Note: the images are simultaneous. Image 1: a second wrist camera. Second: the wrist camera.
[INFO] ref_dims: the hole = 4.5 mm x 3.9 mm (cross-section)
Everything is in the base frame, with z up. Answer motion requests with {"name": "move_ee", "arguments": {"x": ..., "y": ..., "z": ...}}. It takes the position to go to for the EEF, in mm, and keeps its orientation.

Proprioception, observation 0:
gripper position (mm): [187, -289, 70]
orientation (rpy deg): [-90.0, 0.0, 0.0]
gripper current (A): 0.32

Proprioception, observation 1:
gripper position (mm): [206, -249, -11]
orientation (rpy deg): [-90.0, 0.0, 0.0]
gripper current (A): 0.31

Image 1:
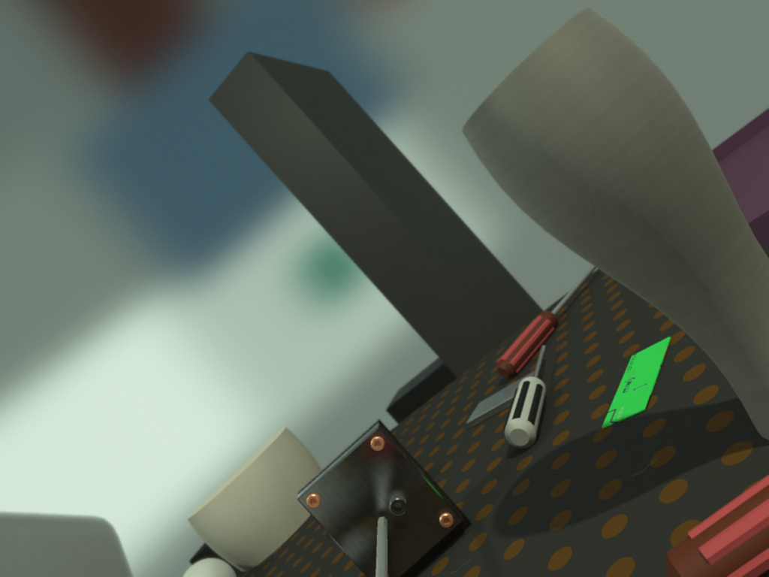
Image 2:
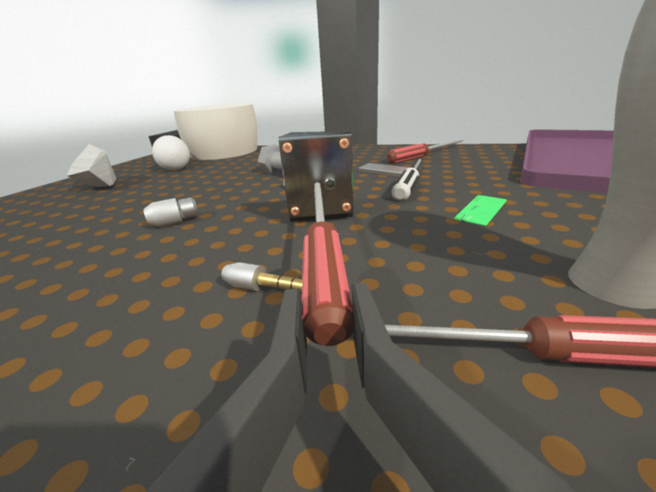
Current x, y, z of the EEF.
[206, -249, -11]
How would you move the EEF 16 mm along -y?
{"name": "move_ee", "arguments": {"x": 206, "y": -265, "z": -11}}
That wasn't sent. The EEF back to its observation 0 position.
{"name": "move_ee", "arguments": {"x": 187, "y": -289, "z": 70}}
